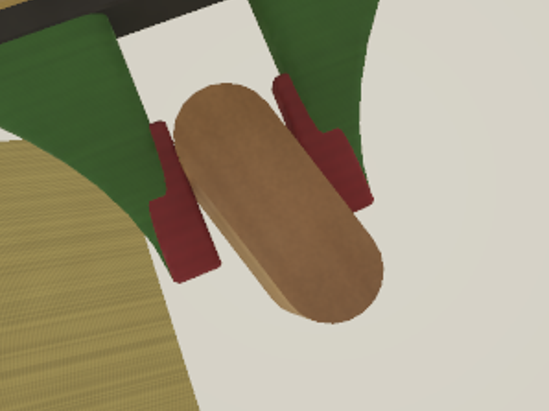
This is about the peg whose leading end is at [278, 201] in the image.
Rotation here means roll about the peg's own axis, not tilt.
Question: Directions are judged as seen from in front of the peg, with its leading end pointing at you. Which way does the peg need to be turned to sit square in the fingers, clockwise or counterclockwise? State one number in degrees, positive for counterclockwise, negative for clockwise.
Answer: -15
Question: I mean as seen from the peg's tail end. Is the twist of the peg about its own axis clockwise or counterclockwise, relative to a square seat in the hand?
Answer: clockwise
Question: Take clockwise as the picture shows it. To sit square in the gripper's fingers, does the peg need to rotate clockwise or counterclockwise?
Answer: clockwise
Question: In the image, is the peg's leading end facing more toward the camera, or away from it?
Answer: toward
